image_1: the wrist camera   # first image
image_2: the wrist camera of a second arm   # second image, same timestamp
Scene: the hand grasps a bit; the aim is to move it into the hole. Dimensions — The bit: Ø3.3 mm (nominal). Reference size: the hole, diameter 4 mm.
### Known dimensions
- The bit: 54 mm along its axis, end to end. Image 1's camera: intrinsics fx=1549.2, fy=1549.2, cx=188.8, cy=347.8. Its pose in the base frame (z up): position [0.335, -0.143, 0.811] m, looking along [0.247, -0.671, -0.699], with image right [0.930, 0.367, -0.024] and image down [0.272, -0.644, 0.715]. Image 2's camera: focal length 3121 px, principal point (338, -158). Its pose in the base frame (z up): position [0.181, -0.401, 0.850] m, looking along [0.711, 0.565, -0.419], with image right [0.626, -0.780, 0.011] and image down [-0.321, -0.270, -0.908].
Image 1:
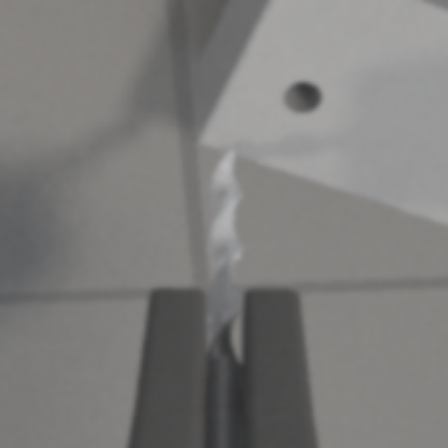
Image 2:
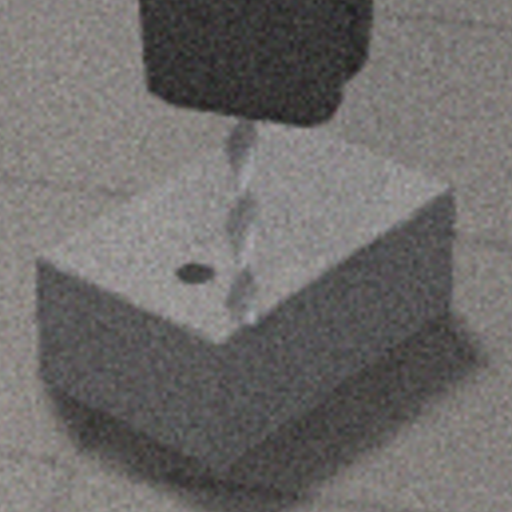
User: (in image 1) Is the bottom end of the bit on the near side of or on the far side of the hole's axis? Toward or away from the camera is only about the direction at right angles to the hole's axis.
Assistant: far side
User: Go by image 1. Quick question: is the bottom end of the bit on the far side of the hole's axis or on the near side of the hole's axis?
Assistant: far side
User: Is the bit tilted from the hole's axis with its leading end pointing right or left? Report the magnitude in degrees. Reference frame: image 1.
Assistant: 0°
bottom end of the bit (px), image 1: (226, 161)
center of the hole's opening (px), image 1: (302, 97)
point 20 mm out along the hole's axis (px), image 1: (308, 228)
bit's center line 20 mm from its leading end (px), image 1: (224, 294)
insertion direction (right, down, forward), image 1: [0.02, -0.72, 0.70]
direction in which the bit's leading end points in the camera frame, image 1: [0.02, -0.72, 0.70]
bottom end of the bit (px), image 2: (241, 317)
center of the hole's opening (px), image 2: (195, 273)
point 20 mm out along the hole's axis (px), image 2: (193, 94)
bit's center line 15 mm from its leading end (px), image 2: (241, 180)
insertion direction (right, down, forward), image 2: [-0.01, 0.91, 0.42]
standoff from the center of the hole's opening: 1.2 mm
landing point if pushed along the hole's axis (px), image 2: (241, 327)
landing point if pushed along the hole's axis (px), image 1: (226, 154)
